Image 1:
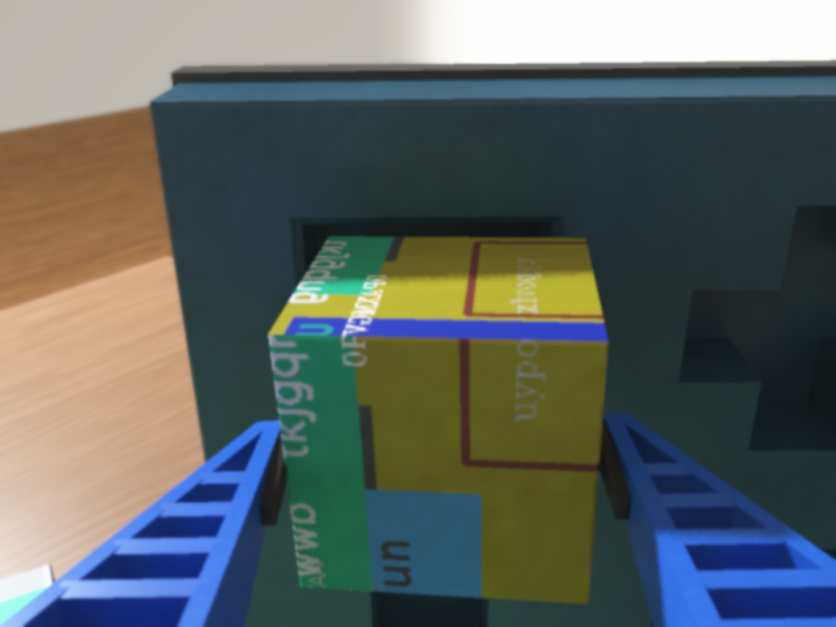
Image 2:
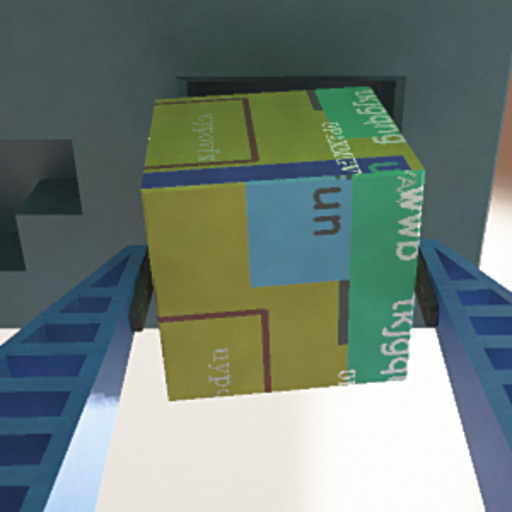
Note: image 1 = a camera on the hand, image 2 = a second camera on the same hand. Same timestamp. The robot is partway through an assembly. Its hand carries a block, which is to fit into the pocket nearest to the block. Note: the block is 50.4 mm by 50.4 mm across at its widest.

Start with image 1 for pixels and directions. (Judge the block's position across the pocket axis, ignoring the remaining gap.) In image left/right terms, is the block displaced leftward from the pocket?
No

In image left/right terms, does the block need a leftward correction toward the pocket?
Yes

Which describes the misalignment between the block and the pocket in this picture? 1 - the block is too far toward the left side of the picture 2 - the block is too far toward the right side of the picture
2

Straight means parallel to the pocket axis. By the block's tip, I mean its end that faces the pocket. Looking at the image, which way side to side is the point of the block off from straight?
Right
